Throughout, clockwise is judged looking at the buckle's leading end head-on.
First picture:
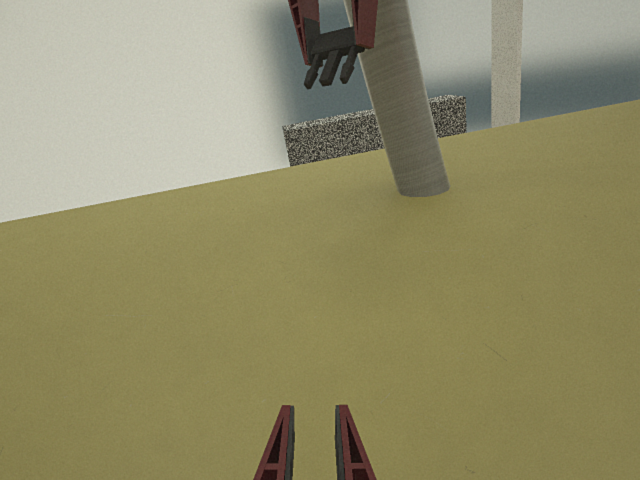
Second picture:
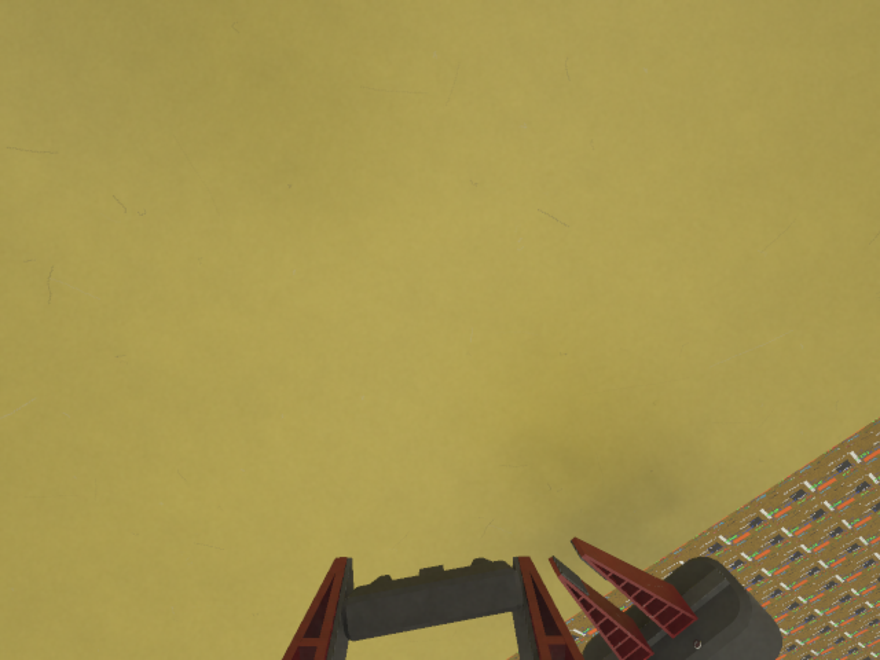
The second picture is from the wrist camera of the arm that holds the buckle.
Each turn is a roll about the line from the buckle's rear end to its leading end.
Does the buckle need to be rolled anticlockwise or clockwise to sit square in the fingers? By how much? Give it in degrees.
anticlockwise, 9°
